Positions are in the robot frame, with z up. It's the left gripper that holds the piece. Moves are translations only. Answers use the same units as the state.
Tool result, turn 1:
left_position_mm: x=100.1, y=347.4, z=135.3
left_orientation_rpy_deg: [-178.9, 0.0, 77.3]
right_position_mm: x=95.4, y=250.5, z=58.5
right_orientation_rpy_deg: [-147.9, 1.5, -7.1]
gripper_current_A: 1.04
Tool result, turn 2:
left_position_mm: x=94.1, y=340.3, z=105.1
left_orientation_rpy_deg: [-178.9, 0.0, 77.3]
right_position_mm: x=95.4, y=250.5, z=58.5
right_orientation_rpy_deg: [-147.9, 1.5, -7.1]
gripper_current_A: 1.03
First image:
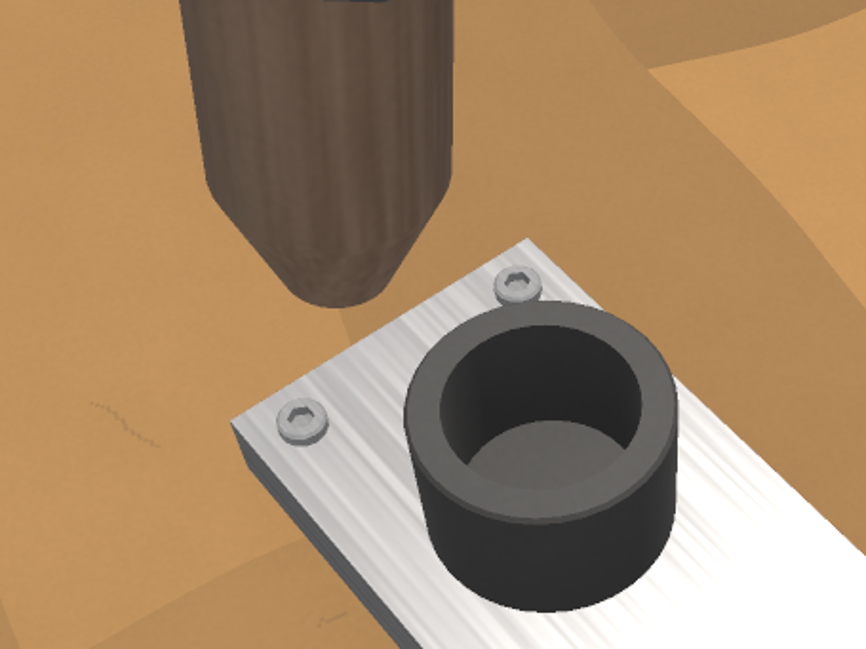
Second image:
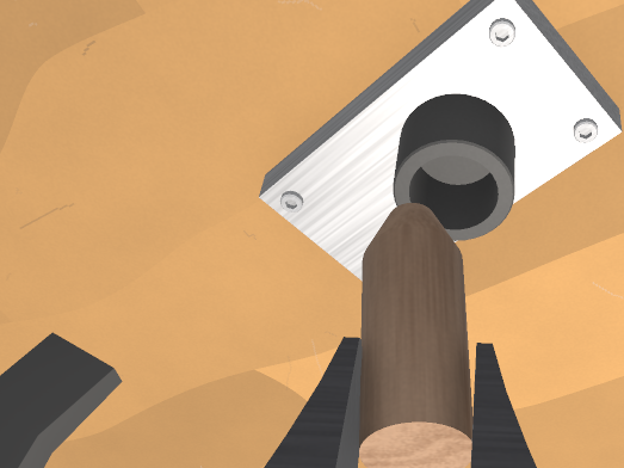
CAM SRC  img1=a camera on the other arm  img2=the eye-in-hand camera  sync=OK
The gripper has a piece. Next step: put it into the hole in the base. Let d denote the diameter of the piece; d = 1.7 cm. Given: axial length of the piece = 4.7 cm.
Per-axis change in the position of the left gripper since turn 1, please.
x=-6.0, y=-7.1, z=-30.2

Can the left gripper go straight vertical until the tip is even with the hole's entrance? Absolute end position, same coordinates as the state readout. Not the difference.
x=94.1, y=340.3, z=79.6
